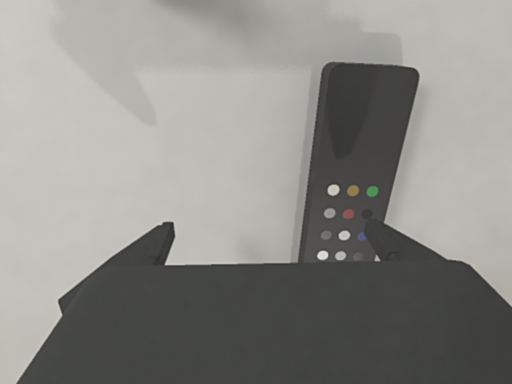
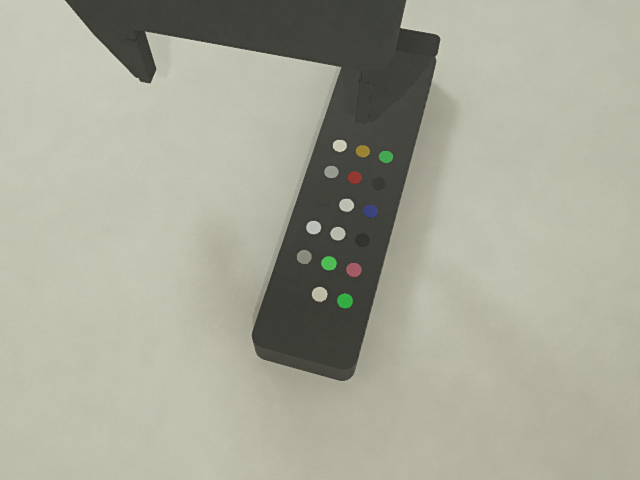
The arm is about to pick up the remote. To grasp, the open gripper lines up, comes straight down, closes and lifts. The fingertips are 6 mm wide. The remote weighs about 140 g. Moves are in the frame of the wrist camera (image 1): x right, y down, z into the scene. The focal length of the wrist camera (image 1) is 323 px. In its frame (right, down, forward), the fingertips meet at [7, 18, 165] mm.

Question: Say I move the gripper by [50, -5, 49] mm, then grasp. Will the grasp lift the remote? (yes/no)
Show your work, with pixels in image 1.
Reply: Open fingertips: [268, 212] and [414, 210]
Their height above the table: 9 mm
Way in: clear.
The fingers overlap it by 10 mm from their tips.
Width at the pads: 48 mm
Once gripped, the pads press on it head-on.
Weight: about 140 g
Center of mass: [343, 212], 1 mm horizontally from the middle of where it's gripped
The pads can hold that.
Answer: yes

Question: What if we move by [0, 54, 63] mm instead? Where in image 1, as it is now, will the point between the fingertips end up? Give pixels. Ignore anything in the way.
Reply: [266, 294]

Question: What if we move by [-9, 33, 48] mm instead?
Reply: [253, 270]

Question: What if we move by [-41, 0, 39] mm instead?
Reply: [201, 220]

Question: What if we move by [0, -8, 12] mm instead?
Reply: [269, 210]

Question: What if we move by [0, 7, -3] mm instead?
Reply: [270, 242]

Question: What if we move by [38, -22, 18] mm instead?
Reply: [334, 185]

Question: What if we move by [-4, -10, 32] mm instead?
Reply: [261, 205]
